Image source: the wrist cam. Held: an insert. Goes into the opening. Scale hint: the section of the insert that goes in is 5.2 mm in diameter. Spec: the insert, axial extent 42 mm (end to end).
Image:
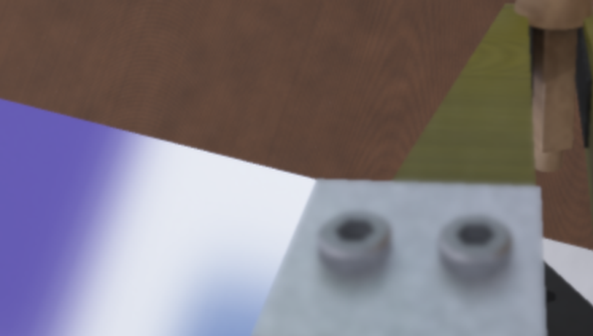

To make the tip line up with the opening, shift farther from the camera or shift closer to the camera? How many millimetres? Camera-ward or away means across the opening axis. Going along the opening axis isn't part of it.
farther, 2.6 mm
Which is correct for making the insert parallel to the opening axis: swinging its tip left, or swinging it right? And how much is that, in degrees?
0°
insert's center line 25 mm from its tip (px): (553, 25)
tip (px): (547, 164)
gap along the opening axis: 22.9 mm
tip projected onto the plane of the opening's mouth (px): (541, 302)
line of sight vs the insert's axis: 58°
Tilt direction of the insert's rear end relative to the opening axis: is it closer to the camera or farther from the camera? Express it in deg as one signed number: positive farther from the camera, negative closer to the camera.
-19
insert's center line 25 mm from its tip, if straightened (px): (554, 14)
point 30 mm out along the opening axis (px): (548, 118)
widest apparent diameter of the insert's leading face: 31 px
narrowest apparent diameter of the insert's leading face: 17 px
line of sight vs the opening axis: 68°
